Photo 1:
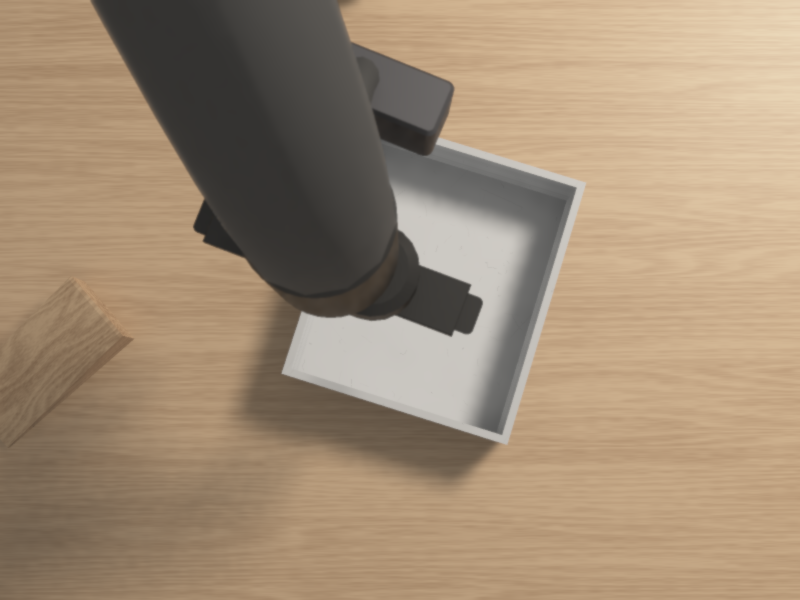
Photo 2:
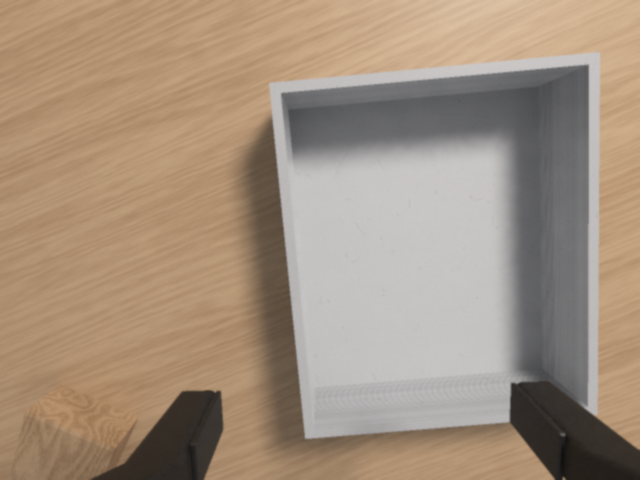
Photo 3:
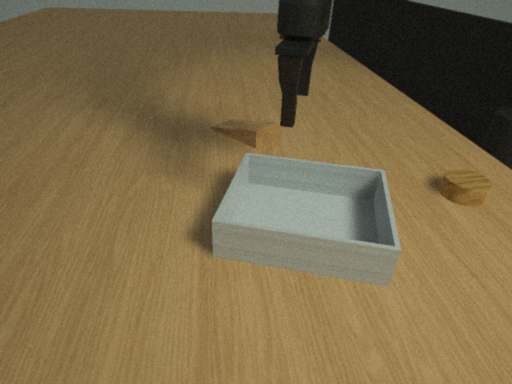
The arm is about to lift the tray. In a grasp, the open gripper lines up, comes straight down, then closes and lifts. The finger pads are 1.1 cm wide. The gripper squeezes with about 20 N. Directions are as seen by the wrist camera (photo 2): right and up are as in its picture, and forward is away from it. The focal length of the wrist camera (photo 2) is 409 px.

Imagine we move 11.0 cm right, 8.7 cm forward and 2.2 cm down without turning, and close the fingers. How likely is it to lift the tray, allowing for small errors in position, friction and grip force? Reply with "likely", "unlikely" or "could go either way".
could go either way

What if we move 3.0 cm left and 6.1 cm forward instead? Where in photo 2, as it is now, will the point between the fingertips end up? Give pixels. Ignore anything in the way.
(273, 344)

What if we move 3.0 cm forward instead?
(355, 368)

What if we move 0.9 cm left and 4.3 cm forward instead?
(326, 357)

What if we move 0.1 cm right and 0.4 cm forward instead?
(369, 399)
